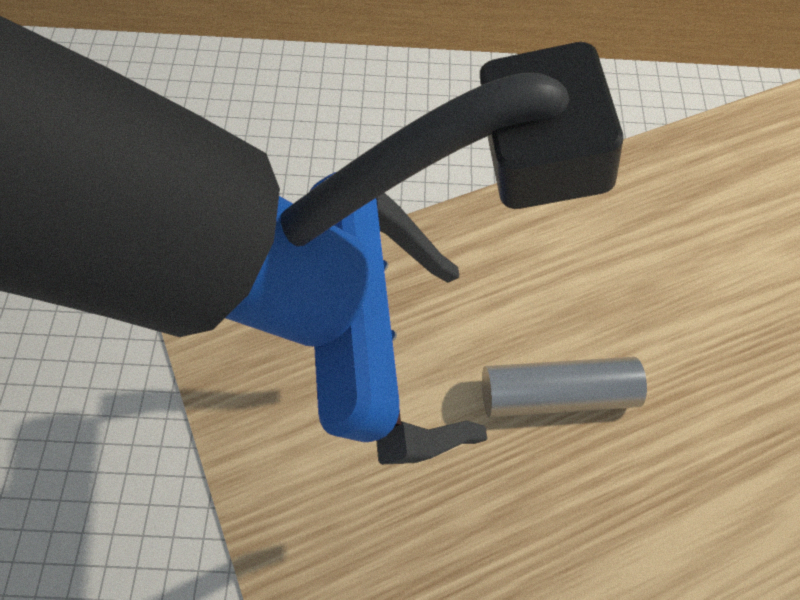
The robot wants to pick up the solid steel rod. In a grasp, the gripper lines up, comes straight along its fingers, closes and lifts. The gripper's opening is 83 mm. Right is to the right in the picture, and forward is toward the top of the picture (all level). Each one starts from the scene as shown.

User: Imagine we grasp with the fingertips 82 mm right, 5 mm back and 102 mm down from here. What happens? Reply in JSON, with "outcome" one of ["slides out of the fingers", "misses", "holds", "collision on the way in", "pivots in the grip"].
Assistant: {"outcome": "holds"}

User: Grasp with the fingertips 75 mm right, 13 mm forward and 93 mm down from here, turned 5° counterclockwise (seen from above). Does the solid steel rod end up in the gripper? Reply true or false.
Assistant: true

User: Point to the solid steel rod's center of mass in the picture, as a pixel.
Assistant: (561, 386)

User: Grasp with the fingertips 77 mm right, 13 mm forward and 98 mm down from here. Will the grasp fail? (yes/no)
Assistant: no

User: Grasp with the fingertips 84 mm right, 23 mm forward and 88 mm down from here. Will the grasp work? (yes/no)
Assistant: no

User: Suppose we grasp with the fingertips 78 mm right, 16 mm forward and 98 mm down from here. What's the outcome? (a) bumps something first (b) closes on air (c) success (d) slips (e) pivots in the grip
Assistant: c

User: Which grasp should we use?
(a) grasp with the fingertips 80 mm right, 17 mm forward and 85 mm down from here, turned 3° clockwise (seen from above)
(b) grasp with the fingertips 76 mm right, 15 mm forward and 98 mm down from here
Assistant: (b)

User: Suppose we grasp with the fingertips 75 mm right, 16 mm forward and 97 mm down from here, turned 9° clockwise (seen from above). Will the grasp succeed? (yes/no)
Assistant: yes
